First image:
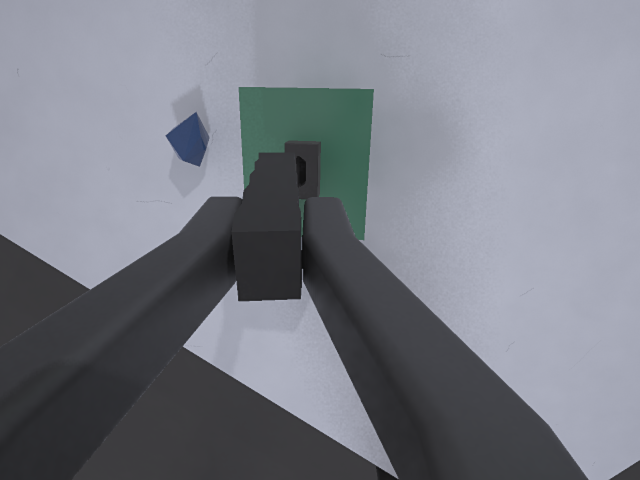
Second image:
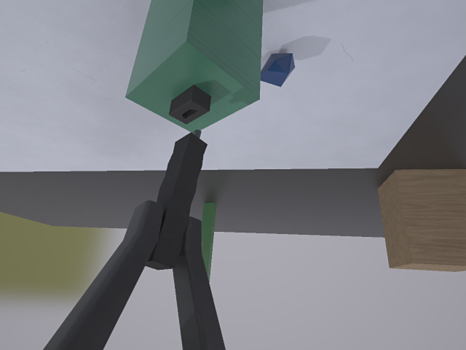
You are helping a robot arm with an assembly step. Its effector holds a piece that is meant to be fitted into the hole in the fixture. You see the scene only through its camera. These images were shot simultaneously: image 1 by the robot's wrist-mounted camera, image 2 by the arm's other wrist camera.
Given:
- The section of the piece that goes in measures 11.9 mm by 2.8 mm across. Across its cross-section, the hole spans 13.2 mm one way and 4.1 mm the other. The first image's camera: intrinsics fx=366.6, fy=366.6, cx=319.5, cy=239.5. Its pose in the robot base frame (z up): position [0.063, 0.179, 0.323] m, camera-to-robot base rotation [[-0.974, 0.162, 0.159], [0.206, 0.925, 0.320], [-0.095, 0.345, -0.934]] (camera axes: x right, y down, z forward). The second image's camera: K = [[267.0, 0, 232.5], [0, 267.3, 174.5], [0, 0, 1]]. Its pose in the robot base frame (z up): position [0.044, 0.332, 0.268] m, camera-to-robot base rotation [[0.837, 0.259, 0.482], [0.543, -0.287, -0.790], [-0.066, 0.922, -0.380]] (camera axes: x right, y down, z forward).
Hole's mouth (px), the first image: (301, 172)
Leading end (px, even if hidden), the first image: (278, 169)
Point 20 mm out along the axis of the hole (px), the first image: (293, 181)
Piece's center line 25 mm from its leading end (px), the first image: (276, 186)
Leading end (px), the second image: (194, 132)
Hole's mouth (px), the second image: (188, 113)
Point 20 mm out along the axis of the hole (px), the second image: (184, 142)
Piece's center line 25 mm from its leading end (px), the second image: (184, 165)
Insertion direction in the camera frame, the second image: [0.07, -0.92, 0.38]
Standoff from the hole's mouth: 8.9 mm
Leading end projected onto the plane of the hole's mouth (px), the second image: (196, 120)
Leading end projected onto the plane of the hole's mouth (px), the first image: (282, 165)
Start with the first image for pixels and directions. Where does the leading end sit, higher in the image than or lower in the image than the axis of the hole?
Higher
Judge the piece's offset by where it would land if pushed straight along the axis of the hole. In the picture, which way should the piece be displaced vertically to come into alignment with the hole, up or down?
Down
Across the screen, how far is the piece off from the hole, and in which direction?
7.7 mm to the left
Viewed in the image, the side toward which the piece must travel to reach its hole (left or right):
Right
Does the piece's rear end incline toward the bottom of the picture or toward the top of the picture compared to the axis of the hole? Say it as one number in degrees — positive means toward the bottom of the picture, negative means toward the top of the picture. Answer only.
3.4
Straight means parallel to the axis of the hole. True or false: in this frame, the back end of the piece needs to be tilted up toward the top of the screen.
True
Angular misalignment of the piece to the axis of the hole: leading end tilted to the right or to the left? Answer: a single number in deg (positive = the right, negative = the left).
-10.1
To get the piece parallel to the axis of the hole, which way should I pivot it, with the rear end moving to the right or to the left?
Left
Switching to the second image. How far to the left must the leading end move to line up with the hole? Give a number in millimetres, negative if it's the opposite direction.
5.1
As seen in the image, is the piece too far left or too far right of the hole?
Too far right
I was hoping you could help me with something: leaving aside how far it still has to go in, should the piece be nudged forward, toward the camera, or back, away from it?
forward
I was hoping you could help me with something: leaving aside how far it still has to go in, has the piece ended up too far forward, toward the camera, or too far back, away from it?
back
